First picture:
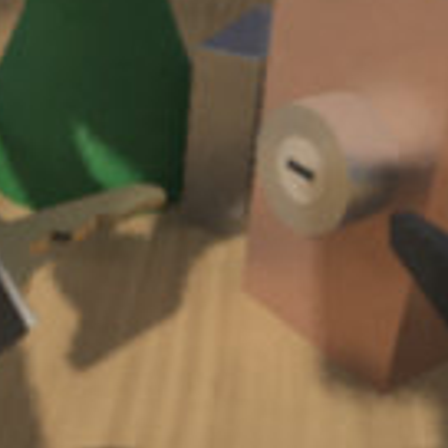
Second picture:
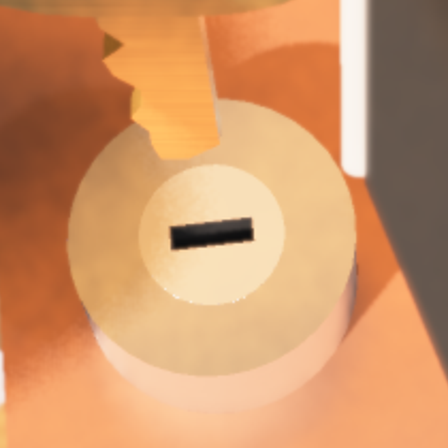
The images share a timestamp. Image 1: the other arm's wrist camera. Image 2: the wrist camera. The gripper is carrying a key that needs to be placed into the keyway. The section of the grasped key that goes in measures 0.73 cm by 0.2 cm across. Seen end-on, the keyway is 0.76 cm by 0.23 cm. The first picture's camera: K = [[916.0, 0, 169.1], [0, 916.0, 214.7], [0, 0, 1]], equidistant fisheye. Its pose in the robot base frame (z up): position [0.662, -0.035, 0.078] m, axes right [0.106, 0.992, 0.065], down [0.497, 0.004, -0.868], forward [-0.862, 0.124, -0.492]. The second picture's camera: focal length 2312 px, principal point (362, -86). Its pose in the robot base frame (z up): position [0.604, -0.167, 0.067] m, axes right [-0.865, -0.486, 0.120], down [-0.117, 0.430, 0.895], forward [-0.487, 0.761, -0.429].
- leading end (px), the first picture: (160, 195)
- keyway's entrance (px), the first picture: (300, 170)
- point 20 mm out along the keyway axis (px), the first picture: (219, 193)
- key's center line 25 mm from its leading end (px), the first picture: (29, 235)
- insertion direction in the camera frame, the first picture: [0.81, -0.24, 0.53]
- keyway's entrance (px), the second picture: (211, 234)
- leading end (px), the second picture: (175, 146)
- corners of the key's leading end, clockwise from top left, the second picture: (161, 134), (190, 134), (189, 158), (160, 158)
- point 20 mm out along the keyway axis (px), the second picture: (196, 160)
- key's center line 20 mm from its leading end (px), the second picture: (152, 42)
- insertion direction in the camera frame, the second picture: [0.00, 0.43, 0.90]
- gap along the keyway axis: 34.0 mm
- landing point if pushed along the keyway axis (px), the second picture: (204, 275)
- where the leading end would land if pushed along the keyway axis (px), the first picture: (306, 154)

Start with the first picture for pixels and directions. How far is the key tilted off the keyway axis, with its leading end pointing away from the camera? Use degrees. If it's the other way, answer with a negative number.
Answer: -1

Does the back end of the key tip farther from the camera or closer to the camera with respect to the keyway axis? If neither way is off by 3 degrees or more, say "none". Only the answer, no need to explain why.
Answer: none

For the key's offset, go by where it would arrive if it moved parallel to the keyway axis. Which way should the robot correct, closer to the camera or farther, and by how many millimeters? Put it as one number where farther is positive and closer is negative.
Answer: +3.0 mm

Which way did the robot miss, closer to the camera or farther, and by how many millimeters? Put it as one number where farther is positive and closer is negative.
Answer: -3.0 mm

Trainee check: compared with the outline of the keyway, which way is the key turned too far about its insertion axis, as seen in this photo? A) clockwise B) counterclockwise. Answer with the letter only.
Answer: A

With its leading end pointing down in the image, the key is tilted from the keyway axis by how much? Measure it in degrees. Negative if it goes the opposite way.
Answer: -1

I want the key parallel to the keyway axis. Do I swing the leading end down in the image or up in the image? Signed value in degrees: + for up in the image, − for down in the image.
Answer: -1
